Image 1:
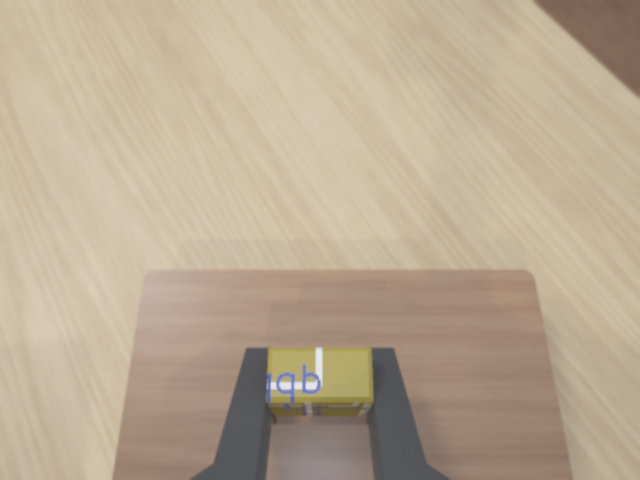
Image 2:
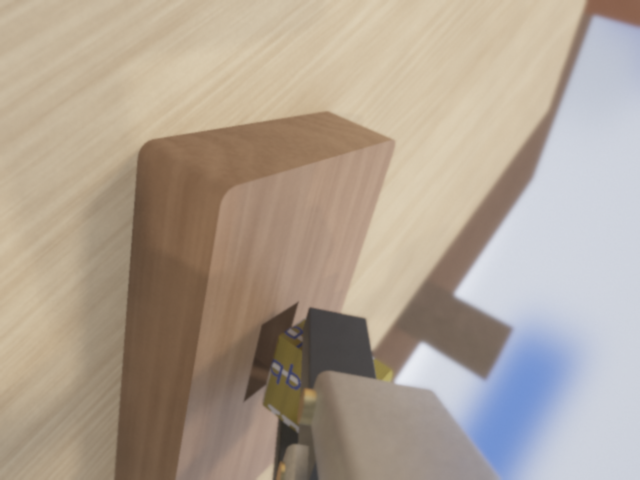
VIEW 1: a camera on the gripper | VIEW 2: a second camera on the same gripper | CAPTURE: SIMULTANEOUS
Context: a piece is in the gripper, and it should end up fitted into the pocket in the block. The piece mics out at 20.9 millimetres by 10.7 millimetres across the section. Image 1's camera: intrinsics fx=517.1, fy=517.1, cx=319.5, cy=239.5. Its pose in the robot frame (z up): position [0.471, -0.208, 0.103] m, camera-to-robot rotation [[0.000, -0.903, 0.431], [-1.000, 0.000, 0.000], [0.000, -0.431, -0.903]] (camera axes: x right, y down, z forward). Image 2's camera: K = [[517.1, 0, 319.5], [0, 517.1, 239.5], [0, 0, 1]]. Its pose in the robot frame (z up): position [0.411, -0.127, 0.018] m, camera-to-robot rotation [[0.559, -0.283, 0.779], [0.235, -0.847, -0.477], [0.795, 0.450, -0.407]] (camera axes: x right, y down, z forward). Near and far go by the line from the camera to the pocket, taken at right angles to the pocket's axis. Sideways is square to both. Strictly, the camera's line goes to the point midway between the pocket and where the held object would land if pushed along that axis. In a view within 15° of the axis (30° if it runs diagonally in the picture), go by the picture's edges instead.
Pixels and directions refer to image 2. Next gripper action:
It's lined up and straight, so push it straight in.

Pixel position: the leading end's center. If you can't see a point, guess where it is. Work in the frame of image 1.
[320, 393]

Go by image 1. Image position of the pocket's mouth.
[321, 395]

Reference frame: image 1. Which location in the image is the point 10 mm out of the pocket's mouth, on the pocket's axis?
[321, 388]

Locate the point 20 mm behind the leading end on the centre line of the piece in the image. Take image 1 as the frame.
[320, 377]

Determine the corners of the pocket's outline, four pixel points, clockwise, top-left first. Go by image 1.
[274, 368], [368, 368], [371, 424], [272, 424]

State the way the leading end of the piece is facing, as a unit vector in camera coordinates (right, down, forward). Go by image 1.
[0.00, 0.43, 0.90]

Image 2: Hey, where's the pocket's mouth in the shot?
[271, 352]

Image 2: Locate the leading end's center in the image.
[283, 359]

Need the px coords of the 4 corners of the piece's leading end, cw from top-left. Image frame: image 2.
[279, 335], [303, 318], [286, 379], [262, 398]

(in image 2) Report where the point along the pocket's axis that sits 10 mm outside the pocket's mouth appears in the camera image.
[304, 376]

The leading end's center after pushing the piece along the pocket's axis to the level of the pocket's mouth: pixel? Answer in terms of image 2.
[271, 350]

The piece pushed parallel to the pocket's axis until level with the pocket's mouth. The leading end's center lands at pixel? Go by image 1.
[319, 395]
